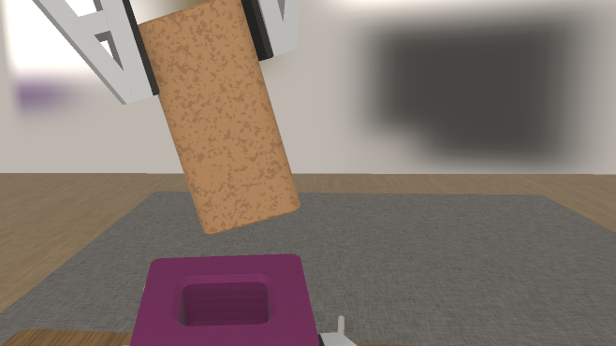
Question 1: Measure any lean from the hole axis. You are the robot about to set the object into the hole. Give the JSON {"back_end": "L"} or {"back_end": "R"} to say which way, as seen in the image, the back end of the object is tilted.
{"back_end": "L"}
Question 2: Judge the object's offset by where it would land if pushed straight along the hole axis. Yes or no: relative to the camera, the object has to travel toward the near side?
No
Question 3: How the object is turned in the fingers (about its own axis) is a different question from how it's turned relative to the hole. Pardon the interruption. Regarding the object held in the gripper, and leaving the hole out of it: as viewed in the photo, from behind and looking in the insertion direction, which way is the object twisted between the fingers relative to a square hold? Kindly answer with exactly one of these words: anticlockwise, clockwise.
clockwise
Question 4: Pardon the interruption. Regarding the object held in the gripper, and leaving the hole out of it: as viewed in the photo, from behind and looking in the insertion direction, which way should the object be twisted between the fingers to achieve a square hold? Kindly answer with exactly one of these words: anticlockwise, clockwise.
anticlockwise
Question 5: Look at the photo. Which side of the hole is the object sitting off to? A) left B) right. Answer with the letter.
B
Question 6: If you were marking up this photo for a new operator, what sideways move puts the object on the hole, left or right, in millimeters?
Left, 6 mm
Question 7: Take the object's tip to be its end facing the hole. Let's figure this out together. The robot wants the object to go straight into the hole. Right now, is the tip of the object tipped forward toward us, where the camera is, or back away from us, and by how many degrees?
Forward toward us, 13 degrees.
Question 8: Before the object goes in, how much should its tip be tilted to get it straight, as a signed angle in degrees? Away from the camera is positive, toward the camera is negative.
+13°
